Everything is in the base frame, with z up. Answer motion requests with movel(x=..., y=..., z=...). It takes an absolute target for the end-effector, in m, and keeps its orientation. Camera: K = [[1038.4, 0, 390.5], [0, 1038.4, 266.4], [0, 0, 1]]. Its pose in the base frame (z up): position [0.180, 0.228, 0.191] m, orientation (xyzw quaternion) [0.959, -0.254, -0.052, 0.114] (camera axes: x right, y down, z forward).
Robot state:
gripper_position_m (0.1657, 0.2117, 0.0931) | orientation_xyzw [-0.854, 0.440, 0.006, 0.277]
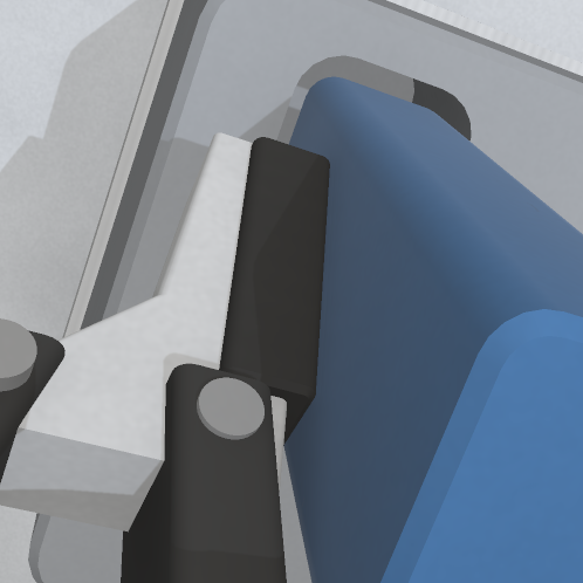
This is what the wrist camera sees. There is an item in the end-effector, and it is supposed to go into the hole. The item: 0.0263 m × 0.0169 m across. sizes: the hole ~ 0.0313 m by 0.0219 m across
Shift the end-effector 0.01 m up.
movel(x=0.1657, y=0.2117, z=0.1031)
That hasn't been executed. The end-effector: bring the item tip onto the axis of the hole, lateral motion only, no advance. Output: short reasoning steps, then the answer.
Now at (0.1657, 0.2117, 0.0931)
Move by (0.0008, -0.0011, -0.0004)
x: 0.1657 + 0.0008 = 0.1665
y: 0.2117 - 0.0011 = 0.2106
z: 0.0931 - 0.0004 = 0.0927
=> movel(x=0.1665, y=0.2106, z=0.0927)
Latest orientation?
[-0.854, 0.440, 0.006, 0.277]
